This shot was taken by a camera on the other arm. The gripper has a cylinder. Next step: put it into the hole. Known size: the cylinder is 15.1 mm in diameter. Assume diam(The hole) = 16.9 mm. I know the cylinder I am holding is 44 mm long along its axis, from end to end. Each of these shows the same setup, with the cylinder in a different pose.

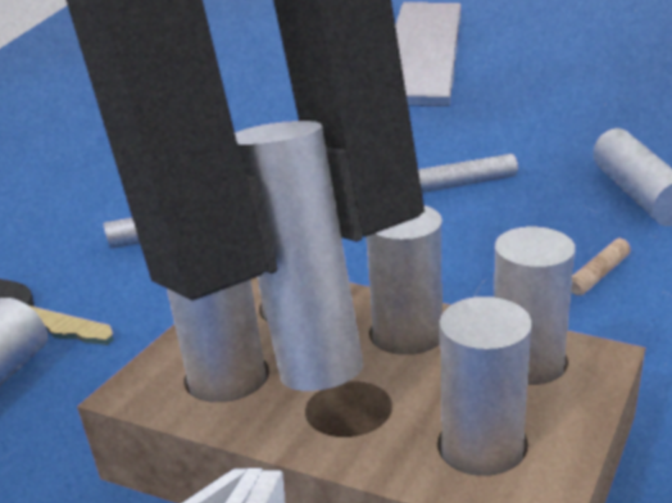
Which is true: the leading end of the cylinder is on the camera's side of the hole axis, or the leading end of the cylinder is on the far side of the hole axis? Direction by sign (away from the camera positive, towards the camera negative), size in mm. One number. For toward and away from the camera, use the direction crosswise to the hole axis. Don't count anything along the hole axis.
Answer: -2

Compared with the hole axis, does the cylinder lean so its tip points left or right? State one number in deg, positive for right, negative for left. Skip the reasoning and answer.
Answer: +4.6

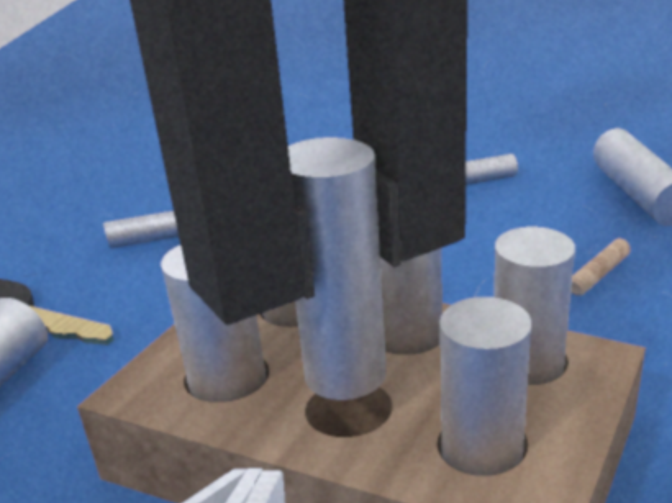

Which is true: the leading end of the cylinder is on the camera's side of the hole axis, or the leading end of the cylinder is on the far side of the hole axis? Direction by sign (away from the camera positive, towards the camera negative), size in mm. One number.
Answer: 0

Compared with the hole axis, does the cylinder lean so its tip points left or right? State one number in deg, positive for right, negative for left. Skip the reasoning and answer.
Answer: 0.0

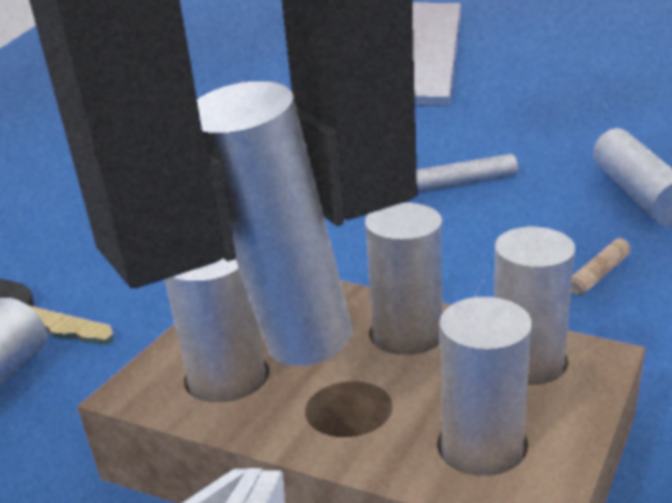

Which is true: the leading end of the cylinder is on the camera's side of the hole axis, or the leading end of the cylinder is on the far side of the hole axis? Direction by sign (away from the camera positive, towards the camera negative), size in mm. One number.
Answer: -4

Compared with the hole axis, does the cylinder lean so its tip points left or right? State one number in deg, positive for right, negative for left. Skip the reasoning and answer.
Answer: +7.7

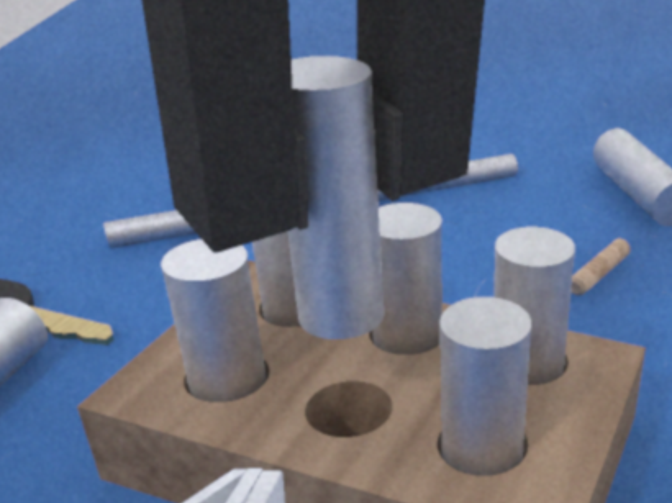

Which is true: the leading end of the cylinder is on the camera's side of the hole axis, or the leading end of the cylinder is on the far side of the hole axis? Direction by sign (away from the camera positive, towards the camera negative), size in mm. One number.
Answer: 0

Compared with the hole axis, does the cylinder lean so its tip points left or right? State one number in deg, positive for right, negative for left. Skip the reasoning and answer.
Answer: 0.0
